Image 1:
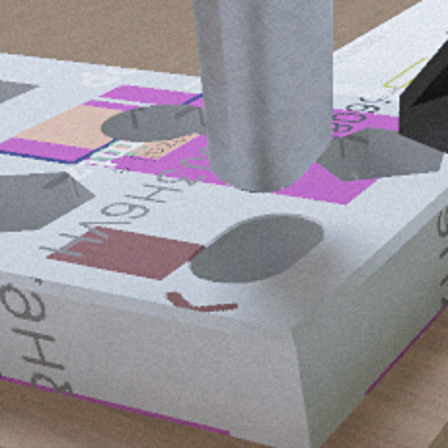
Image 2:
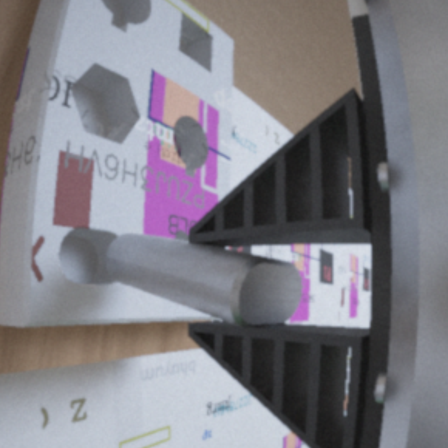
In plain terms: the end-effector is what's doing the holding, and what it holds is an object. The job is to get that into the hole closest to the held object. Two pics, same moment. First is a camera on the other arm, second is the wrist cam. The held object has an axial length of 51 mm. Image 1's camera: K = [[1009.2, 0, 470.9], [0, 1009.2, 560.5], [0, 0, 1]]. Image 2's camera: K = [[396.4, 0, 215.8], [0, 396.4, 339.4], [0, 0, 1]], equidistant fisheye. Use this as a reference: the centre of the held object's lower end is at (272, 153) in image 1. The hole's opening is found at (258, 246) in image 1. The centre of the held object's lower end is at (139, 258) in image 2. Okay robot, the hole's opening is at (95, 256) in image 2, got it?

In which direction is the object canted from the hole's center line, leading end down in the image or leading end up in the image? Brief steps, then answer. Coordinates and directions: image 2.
Leading end at (139, 258)
50 mm back along its center line: (270, 293)
If it were straight, that would be at (293, 249)
The difference has a component of 41.3 px down in the image
At about 4.47 px/mm, that's 41.3 / 4.47 = 9.2 mm
Its tail end leans asin(9.2 / 50) = 11° that way, so its leading end points up in the image
Answer: Up
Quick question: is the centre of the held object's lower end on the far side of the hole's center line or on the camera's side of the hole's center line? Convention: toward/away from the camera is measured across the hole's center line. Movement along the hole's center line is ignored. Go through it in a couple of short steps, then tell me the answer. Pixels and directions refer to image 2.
Image 2: leading end at (139, 258), hole at (95, 256)
Image 1: leading end at (272, 153), hole at (258, 246)
Let g be the gap along the axis, d the offset away from image 2's camera, and s the offset downward in image 2
s ≈ 2.1 mm
In image 2 it looks 13.3 mm out along the axis: 0.61 g + 0.79 d - 0.01 s = 13.3
In image 1 it looks 14.1 mm out along the axis: 0.92 g + 0.36 d - 0.18 s = 14.1
Solving: g = 13.1 mm, d = 6.8 mm
Answer: Far side
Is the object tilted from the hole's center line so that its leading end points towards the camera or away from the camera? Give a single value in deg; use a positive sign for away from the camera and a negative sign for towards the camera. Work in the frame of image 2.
11
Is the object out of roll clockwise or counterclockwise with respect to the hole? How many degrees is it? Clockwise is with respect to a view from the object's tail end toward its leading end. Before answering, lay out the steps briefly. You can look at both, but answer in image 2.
Across its leading end, its midline runs from (136, 279) to (142, 238)
Matched to the hole, that would run from (136, 279) to (143, 238)
So it's rolled about 2° counterclockwise
Answer: Counterclockwise, 2°
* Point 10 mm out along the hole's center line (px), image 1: (248, 187)
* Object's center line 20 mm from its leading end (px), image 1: (267, 33)
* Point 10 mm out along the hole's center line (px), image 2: (115, 254)
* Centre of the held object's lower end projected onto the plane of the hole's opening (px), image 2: (111, 261)
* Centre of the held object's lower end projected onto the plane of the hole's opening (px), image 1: (284, 231)
